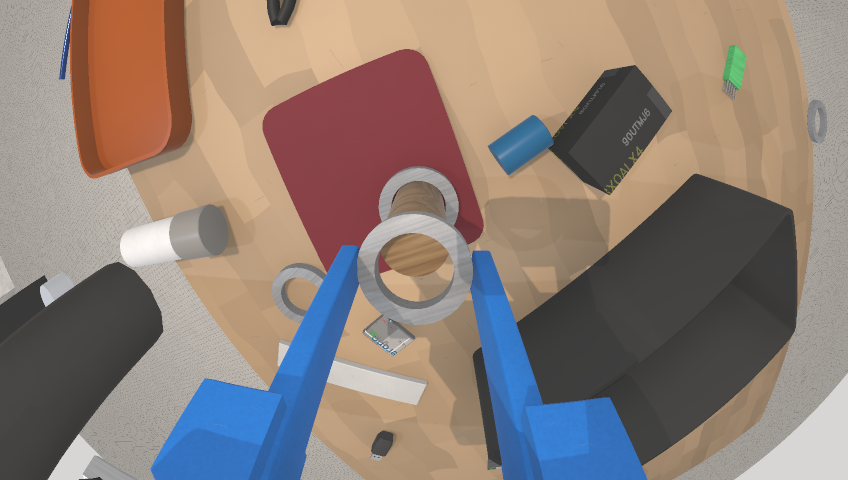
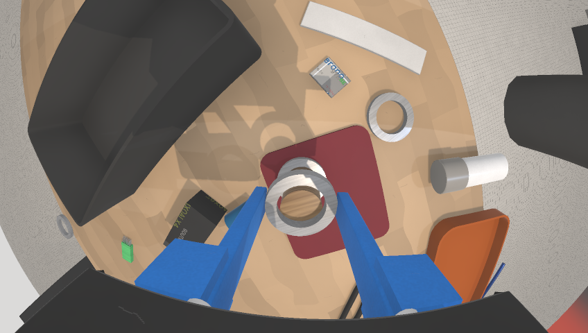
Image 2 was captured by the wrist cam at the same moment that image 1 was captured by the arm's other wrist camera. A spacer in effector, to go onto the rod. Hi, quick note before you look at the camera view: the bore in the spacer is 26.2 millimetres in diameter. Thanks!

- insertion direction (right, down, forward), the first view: [0.01, -0.36, 0.93]
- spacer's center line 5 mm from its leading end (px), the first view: [414, 271]
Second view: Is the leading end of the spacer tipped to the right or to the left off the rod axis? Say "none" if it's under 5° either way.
none
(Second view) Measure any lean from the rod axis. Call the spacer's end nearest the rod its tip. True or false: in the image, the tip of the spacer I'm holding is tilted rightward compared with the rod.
False
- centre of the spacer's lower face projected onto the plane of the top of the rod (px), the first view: [416, 262]
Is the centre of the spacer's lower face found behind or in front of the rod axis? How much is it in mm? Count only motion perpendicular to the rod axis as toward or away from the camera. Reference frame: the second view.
6.7 mm in front
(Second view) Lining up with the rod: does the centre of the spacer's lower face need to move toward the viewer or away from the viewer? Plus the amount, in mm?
6.7 mm away
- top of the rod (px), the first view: [414, 245]
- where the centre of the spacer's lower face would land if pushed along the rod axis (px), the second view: [300, 199]
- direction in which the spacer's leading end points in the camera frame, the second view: [-0.03, -0.38, 0.93]
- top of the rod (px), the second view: [301, 210]
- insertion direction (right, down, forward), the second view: [0.04, -0.25, 0.97]
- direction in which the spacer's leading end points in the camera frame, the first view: [0.08, -0.23, 0.97]
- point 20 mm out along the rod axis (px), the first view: [412, 270]
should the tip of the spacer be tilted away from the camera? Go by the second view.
yes
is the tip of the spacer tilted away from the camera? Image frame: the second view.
no
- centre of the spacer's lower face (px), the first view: [415, 266]
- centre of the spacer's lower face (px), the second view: [300, 201]
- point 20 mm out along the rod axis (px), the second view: [300, 227]
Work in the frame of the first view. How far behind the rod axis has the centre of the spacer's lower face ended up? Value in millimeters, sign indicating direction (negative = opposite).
+6.6
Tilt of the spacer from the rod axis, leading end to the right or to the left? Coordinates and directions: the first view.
right
